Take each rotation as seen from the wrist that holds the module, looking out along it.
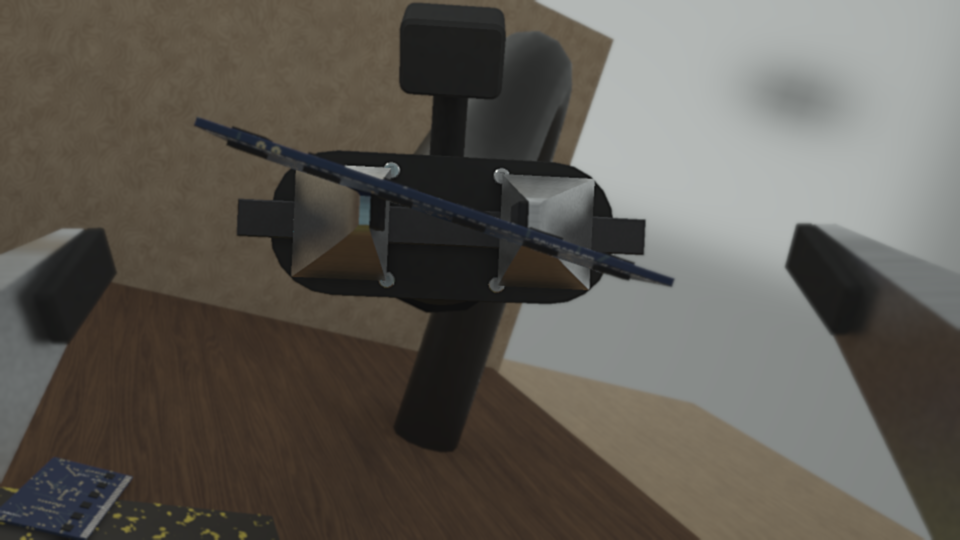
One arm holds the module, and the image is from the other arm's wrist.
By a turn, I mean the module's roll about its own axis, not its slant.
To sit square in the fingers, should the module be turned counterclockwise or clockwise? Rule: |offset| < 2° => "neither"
Clockwise
